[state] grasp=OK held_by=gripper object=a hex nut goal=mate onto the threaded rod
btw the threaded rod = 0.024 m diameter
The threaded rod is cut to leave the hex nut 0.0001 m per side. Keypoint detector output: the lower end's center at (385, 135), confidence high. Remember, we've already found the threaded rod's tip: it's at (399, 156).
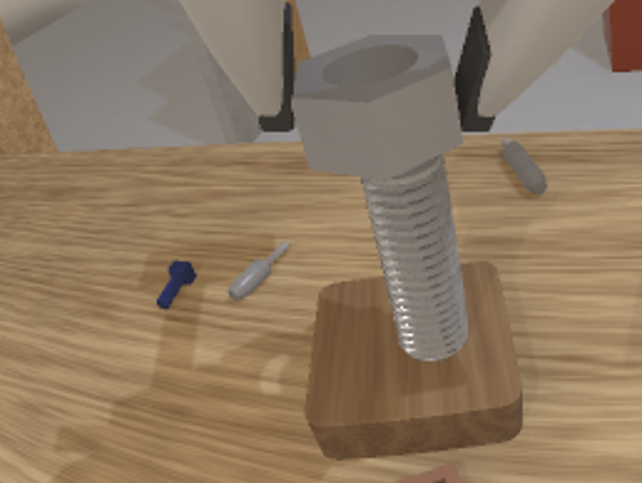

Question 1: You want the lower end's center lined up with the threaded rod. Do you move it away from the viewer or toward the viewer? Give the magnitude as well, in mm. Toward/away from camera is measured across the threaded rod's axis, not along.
0.0 mm
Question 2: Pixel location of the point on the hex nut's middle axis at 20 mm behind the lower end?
(369, 65)
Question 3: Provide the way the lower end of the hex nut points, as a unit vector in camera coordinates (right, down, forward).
[0.24, 0.85, 0.48]
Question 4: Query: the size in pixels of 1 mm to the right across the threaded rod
3.7
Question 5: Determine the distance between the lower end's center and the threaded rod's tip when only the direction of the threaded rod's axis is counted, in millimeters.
7.1 mm
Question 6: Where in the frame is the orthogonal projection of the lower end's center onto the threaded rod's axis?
(394, 133)
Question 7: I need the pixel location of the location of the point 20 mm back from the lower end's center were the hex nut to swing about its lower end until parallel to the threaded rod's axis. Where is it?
(369, 65)
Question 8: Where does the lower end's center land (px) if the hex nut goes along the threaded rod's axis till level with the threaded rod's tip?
(390, 158)
